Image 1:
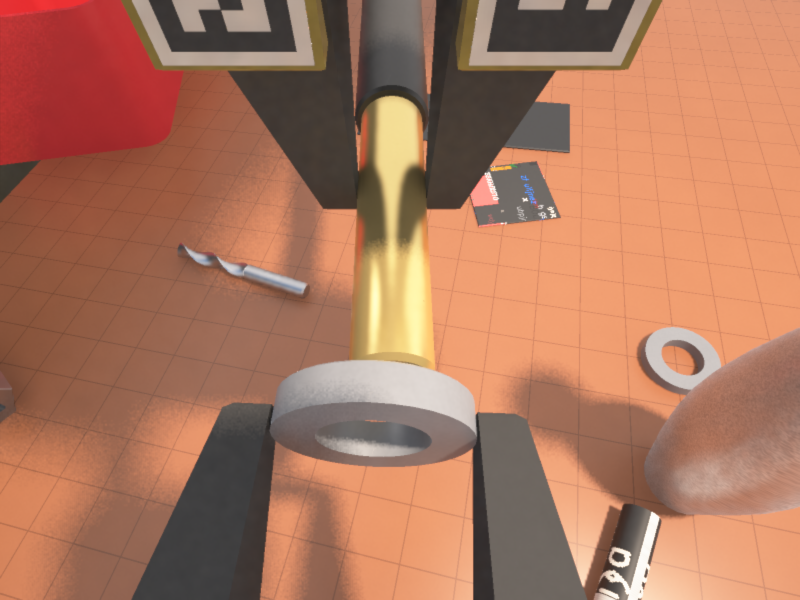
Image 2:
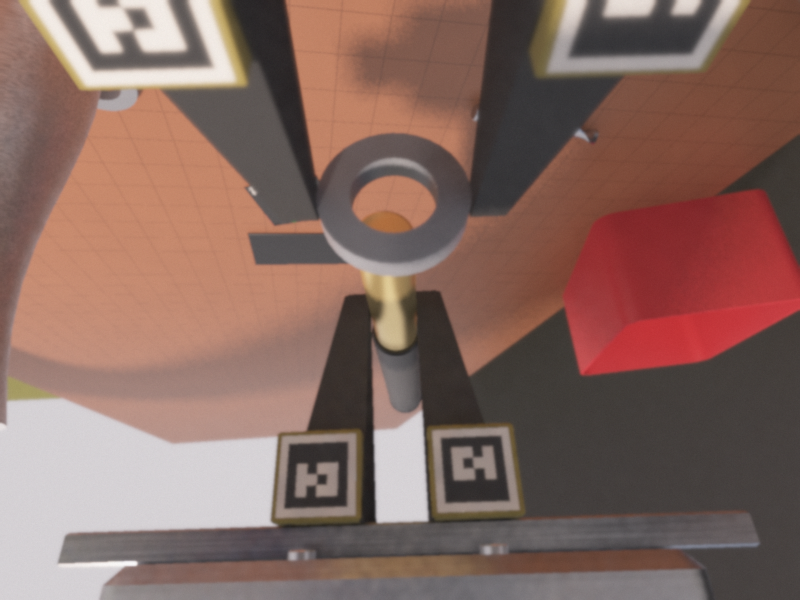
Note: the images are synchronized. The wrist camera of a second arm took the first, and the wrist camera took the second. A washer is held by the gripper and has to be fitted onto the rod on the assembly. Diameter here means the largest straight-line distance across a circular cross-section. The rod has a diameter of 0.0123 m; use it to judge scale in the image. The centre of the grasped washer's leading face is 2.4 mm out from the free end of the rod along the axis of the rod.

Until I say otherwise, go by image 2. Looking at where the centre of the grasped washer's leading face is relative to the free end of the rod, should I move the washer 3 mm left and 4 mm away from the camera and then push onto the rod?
No. That move goes the wrong way. Shift the washer 3 mm left and 4 mm toward the camera. Then push it straight on.
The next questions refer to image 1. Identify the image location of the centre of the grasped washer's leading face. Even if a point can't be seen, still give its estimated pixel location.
(375, 402)
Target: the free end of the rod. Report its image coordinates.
(391, 376)
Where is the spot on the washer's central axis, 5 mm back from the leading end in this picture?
(373, 437)
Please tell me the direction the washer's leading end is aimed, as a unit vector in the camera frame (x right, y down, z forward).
[0.04, -0.83, 0.55]
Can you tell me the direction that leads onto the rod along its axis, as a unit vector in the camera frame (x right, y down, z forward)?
[0.00, -0.85, 0.53]
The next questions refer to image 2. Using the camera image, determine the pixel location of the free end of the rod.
(383, 235)
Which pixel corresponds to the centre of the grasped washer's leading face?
(394, 210)
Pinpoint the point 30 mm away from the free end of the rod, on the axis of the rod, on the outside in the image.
(367, 119)
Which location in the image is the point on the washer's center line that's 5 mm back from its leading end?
(393, 195)
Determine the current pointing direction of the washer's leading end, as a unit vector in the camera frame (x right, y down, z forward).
[0.02, 0.38, 0.93]
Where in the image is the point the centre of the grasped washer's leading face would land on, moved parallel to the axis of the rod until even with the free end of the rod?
(394, 217)
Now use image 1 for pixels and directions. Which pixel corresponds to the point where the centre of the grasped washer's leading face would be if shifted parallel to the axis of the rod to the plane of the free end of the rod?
(375, 386)
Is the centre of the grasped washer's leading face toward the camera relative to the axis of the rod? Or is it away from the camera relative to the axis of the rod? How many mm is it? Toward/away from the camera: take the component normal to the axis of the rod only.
away, 4 mm
